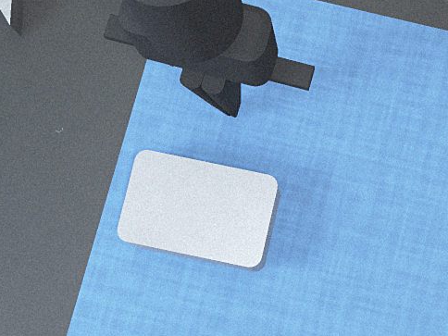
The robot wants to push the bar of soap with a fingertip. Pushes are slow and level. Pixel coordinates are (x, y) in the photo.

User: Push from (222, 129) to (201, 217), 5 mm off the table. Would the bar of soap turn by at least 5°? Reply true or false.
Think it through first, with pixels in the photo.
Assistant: In the photo, it goes mostly down.
The center of mass is at (201, 211).
The push's line passes through the center of mass.
Pushing down, through the center of mass, slides it with almost no turn.
Answer: false
